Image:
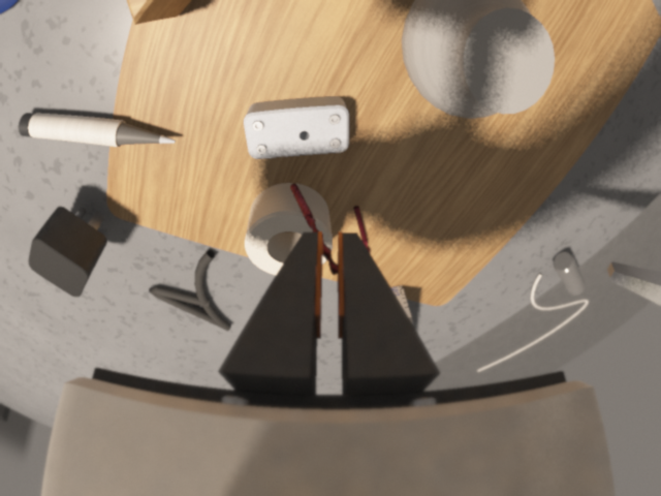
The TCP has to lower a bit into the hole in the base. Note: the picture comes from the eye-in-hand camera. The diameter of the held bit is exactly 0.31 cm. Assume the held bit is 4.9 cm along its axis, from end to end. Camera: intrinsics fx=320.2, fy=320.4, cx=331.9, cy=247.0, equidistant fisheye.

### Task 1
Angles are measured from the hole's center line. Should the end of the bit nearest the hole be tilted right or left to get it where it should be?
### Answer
right

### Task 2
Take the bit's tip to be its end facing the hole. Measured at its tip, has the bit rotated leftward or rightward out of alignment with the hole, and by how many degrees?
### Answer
Leftward, 15°

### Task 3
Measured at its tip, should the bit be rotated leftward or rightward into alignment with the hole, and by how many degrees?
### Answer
Rightward, 15°

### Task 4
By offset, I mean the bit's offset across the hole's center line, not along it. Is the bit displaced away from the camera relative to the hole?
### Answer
Yes

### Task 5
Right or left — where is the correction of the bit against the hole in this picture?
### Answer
Right

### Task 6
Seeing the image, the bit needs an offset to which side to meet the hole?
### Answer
The right

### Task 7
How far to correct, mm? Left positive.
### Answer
-4.1 mm
